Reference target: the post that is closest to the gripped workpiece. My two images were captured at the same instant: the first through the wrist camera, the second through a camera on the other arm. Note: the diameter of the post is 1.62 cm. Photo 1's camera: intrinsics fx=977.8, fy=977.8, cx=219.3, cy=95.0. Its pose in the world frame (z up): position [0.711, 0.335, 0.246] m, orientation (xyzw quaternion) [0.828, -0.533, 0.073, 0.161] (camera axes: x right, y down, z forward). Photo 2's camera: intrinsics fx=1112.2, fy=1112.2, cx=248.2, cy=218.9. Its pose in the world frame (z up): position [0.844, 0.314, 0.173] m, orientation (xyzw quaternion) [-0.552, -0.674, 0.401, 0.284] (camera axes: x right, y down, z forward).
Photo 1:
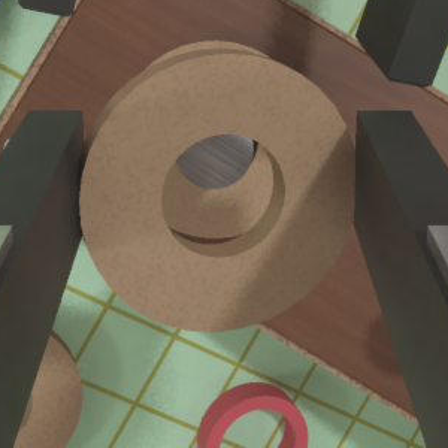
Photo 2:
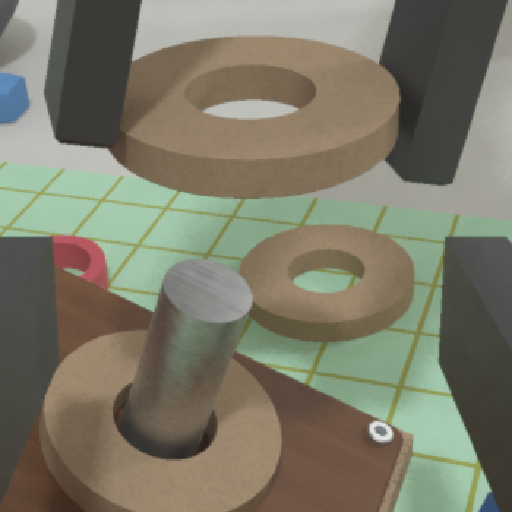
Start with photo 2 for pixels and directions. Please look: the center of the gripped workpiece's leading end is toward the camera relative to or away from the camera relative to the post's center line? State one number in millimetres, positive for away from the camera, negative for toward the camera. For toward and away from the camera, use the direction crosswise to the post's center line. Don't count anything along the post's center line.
+3.6
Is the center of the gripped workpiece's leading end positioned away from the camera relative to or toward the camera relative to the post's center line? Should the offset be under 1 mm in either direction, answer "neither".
away
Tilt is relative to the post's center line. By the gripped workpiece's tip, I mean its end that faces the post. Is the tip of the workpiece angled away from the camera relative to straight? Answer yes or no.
no
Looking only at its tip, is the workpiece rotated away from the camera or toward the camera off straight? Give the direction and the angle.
Toward the camera, 5°
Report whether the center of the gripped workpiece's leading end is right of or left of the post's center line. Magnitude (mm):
left, 1.7 mm
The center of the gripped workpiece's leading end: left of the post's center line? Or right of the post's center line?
left
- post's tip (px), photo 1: [213, 149]
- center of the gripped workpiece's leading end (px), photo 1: [214, 185]
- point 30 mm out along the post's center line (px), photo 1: [212, 161]
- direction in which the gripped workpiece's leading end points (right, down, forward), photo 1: [-0.25, -0.19, 0.95]
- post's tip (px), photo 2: [208, 289]
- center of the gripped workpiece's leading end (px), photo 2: [251, 127]
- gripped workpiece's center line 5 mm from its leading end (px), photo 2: [250, 99]
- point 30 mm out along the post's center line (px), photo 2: [253, 154]
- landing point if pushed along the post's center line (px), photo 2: [202, 274]
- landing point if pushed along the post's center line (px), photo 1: [215, 168]
